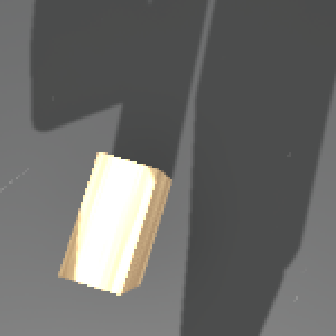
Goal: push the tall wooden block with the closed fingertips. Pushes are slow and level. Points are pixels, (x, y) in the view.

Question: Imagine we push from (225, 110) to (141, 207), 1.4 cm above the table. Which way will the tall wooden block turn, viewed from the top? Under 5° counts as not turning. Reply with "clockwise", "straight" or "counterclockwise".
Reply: straight
